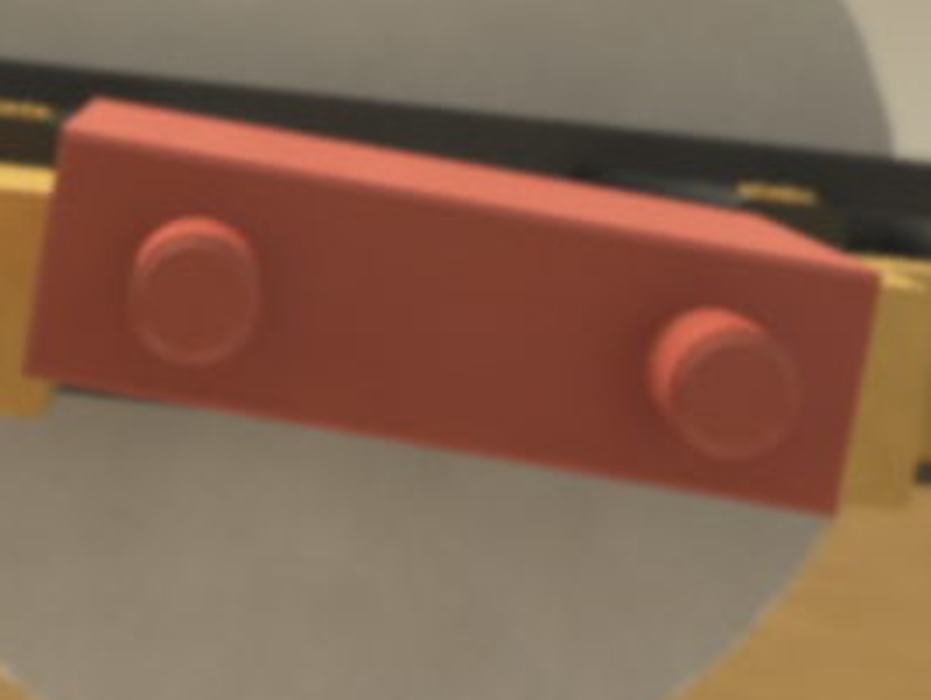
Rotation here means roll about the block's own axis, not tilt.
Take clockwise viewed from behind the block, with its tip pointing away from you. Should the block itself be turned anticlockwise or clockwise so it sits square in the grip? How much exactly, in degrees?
Clockwise, 4°
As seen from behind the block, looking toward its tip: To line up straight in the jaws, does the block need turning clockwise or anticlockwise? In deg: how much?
Clockwise, 4°
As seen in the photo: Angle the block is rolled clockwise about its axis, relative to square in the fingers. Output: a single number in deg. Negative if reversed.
+4
